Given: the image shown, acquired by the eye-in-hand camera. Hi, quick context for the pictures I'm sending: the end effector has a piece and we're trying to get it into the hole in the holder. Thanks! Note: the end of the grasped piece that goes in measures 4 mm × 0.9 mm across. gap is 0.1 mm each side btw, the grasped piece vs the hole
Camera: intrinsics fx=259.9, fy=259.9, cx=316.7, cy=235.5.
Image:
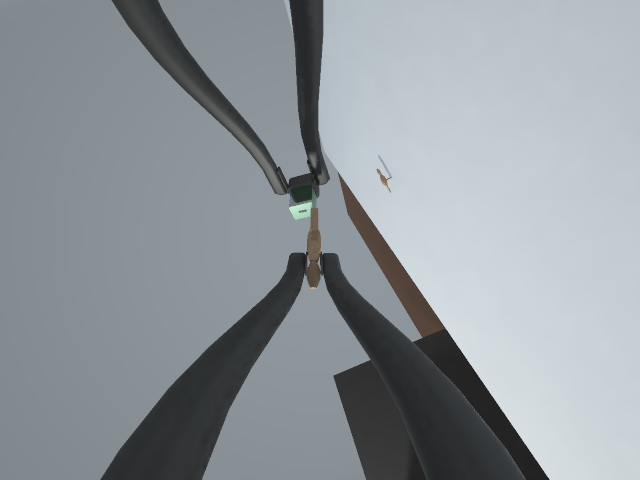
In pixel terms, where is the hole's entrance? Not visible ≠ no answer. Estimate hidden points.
[302, 211]
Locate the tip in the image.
[314, 208]
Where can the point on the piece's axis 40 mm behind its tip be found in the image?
[313, 280]
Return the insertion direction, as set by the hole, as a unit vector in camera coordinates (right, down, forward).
[0.00, -0.75, 0.66]
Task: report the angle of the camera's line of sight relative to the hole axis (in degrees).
43.4 degrees
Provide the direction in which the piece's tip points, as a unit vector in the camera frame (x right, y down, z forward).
[0.01, -0.82, 0.58]
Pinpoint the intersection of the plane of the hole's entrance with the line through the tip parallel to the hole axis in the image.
[314, 208]
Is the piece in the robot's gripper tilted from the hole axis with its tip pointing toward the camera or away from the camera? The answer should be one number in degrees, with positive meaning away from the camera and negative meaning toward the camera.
-6.1
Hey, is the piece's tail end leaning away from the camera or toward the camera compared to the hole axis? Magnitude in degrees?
away, 6.1 degrees
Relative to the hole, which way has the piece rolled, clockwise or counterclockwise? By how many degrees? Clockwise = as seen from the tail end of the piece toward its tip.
Hard to tell from this view: somewhere between 30.0 degrees clockwise and 11.0 degrees counterclockwise. A closer look or another angle would help.
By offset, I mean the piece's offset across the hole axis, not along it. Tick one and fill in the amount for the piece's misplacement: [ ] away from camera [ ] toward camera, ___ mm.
Toward camera, 2.2 mm
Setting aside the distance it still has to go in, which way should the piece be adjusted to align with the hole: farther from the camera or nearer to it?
Farther
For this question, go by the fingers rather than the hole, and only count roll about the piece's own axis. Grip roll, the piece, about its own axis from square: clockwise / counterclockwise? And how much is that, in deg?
Can't tell exactly from this view: probably between 15.0 degrees clockwise and 26.0 degrees counterclockwise. I'd look again from closer, or from another side.
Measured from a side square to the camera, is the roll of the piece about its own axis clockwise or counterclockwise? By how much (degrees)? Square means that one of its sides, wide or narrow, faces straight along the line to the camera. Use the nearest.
Can't tell exactly from this view: somewhere between 34.0 degrees clockwise and 8.0 degrees counterclockwise. A closer look or another angle would help.
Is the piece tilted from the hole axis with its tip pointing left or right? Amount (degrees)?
right, 0.2 degrees
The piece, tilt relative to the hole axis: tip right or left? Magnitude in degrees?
right, 0.2 degrees
